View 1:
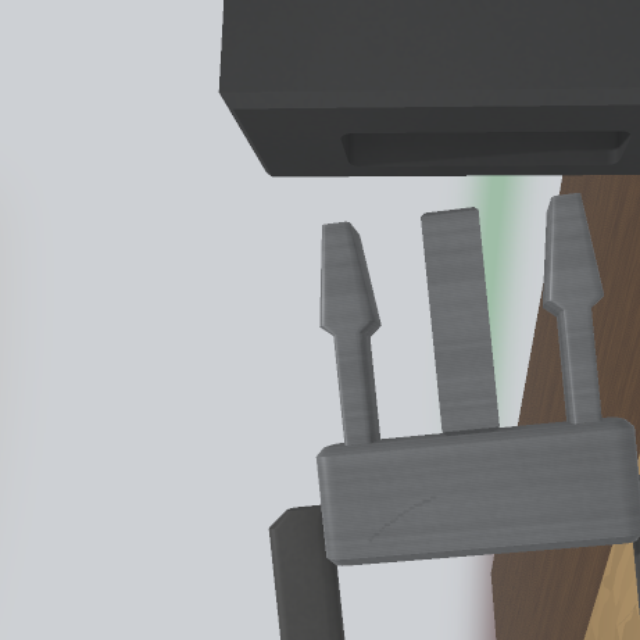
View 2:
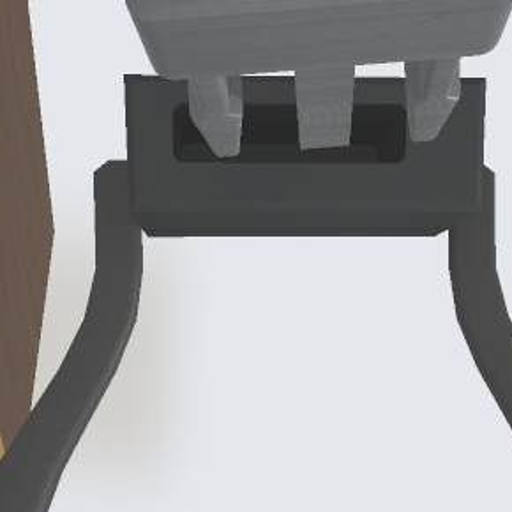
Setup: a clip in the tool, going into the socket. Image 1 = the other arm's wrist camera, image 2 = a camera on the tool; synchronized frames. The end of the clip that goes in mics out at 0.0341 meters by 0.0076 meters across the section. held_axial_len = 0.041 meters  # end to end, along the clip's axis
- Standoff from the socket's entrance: 8.8 mm
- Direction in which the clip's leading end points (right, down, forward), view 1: [-0.10, -0.99, -0.02]
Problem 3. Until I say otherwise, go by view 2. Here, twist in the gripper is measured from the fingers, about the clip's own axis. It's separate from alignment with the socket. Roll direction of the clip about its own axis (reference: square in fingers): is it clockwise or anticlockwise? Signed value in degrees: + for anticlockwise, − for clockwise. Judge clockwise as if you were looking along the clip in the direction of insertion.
3
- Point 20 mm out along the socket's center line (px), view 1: [483, 306]
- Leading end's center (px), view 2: [323, 120]
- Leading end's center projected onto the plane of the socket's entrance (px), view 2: [316, 135]
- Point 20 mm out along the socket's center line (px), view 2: [301, 95]
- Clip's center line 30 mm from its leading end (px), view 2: [322, 4]
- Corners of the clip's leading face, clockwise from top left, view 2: [211, 101], [432, 83], [435, 140], [215, 157]
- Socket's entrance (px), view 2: [290, 133]
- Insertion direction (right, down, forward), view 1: [0.01, -0.99, 0.12]
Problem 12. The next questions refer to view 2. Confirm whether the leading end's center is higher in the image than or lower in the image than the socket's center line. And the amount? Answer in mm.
Lower, 0.3 mm
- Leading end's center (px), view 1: [450, 217]
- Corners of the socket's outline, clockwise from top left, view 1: [339, 133], [633, 130], [617, 165], [349, 166]
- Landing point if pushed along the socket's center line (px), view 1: [451, 148]
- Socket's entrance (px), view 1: [483, 149]
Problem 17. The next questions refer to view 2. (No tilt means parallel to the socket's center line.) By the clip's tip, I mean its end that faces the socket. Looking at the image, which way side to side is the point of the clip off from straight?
Right
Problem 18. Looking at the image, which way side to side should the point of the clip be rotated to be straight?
Left
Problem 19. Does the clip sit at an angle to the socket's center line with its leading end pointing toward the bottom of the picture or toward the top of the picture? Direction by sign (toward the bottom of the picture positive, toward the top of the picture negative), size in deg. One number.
8
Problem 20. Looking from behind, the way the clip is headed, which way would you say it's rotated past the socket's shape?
Counterclockwise.
